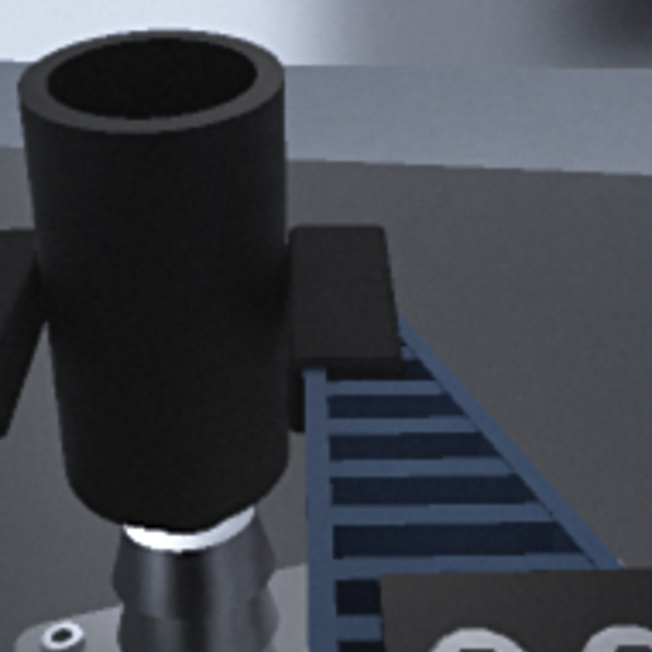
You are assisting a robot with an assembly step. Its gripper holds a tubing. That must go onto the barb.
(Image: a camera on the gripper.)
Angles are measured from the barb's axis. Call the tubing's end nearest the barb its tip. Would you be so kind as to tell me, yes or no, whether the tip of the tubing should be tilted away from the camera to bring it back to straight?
No
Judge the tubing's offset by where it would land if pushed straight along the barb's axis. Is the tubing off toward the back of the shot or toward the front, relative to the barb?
Toward the front
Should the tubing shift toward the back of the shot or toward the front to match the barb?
Toward the back
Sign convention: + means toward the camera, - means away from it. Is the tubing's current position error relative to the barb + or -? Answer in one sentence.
The error is +.
